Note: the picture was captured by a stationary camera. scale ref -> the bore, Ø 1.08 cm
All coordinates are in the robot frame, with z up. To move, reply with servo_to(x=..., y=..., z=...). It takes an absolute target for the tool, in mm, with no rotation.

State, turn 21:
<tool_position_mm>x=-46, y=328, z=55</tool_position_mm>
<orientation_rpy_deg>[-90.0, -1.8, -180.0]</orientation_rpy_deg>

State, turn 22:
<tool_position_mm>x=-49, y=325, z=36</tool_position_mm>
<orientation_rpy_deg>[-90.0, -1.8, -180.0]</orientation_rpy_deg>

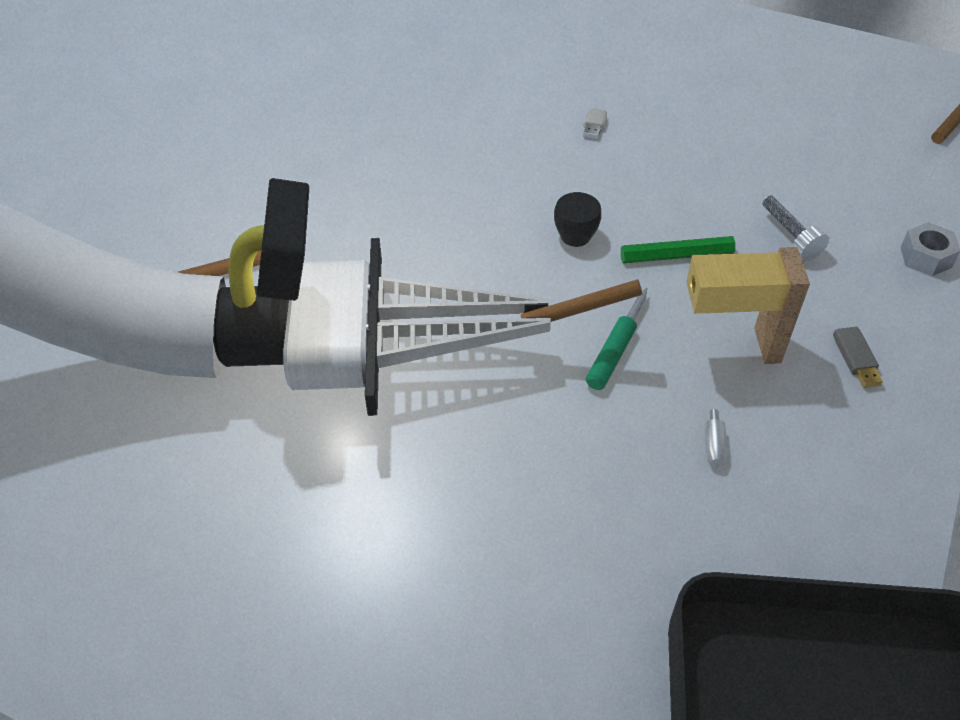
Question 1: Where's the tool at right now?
x=-49, y=325, z=36
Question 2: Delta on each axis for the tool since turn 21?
x=-3, y=-3, z=-19
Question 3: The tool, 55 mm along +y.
servo_to(x=-49, y=380, z=36)
